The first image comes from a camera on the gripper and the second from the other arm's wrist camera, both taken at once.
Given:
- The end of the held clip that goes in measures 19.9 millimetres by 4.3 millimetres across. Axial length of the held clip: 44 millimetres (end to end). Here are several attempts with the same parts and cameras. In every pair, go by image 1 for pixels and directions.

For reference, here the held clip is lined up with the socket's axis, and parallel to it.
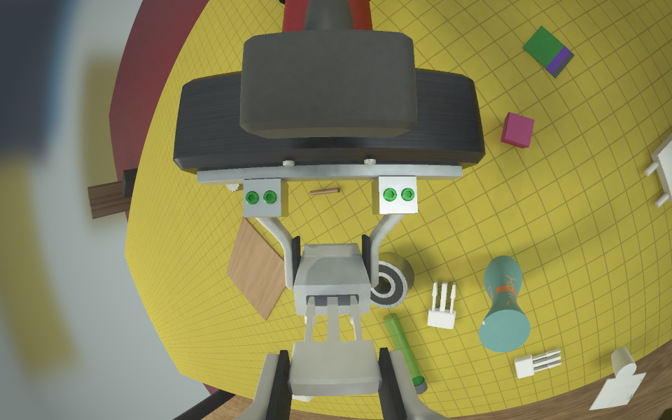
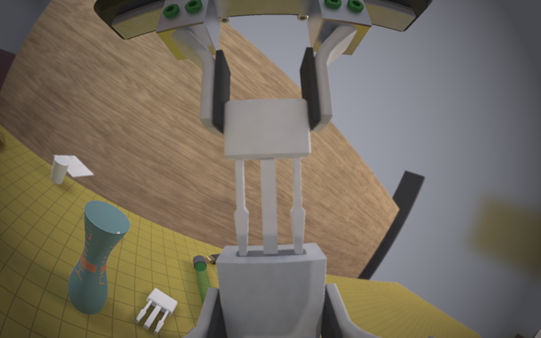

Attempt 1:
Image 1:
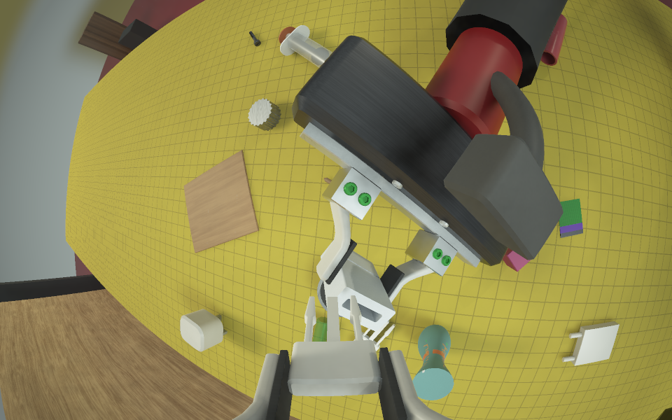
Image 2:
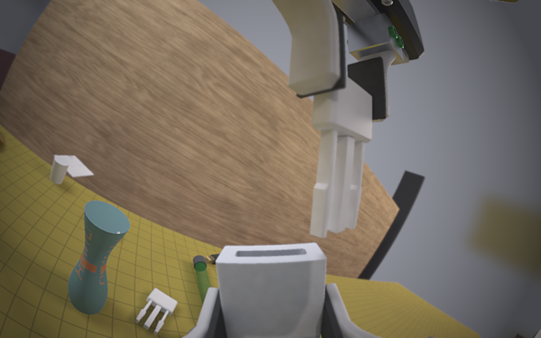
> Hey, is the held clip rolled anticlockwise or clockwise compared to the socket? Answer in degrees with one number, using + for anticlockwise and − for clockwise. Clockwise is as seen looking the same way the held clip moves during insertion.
37
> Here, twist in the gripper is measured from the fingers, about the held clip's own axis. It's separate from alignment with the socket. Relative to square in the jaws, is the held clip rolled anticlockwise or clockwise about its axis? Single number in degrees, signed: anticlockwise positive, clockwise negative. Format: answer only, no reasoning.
0
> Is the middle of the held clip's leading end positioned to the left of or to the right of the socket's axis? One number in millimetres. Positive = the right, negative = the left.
-11.2
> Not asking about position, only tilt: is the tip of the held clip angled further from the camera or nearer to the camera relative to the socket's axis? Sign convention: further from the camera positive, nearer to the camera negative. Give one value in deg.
7
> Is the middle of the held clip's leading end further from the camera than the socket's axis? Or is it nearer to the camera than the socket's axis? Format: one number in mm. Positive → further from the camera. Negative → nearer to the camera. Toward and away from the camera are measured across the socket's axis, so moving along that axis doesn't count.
-15.0
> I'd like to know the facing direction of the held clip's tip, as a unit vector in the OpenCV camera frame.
[-0.03, -0.22, 0.98]

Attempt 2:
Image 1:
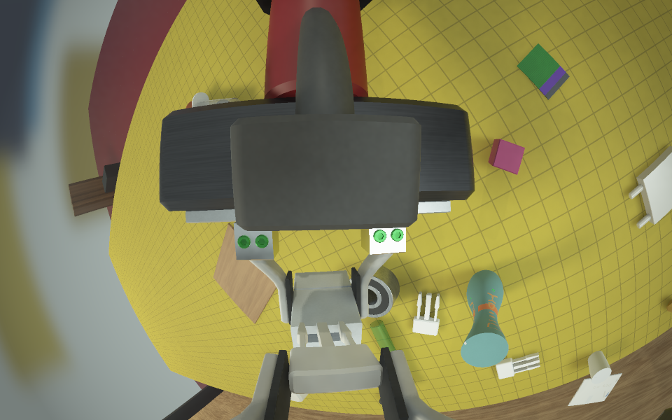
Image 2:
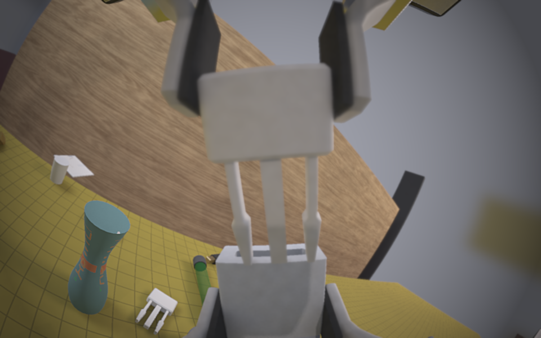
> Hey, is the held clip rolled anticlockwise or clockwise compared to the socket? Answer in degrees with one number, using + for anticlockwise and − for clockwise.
-3
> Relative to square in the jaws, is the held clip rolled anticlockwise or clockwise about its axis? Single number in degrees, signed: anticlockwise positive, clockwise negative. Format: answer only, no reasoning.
-1
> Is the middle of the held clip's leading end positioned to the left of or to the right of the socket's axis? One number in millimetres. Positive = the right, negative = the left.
-1.9
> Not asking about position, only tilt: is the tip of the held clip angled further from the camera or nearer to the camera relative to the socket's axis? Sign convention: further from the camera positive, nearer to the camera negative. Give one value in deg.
22
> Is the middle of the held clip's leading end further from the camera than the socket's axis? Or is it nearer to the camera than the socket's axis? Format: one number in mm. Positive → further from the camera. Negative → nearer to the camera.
-7.6
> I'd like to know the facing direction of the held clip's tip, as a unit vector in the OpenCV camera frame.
[-0.14, 0.11, 0.98]
